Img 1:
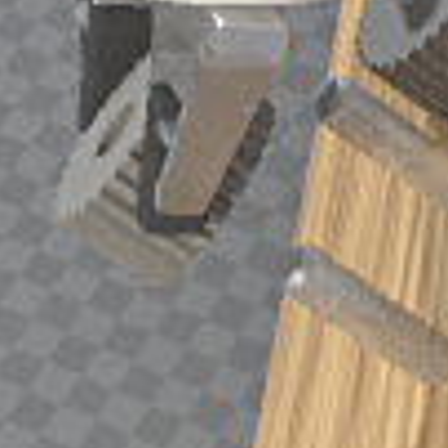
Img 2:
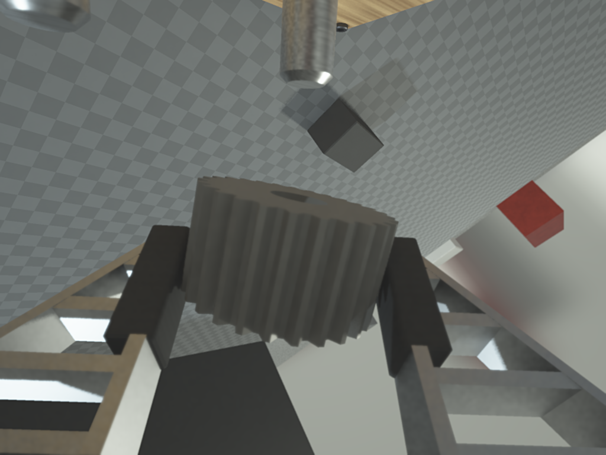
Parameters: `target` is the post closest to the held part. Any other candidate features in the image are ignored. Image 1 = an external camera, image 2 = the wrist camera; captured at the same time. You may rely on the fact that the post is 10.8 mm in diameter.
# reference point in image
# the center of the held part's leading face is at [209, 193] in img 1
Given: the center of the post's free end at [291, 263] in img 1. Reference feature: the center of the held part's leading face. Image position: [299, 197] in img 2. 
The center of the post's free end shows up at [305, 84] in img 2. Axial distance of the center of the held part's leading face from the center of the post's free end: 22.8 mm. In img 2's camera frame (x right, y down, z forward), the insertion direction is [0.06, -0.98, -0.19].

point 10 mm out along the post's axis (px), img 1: [252, 237]
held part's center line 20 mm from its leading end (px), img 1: [124, 135]
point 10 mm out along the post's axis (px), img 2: [302, 135]
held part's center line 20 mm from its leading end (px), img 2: [280, 285]
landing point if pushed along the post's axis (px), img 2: [305, 82]
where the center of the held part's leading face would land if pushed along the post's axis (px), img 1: [298, 253]
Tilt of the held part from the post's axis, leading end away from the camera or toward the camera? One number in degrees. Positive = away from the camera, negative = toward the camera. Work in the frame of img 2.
-1.2
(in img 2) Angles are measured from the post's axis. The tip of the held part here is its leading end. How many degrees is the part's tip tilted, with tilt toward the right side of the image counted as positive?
8.9°
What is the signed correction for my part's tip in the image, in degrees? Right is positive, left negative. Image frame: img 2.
-8.9°
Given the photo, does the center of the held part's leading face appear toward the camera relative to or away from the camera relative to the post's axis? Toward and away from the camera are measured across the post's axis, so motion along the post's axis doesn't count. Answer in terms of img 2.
toward
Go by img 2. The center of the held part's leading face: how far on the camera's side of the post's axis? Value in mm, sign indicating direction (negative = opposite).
+2.4
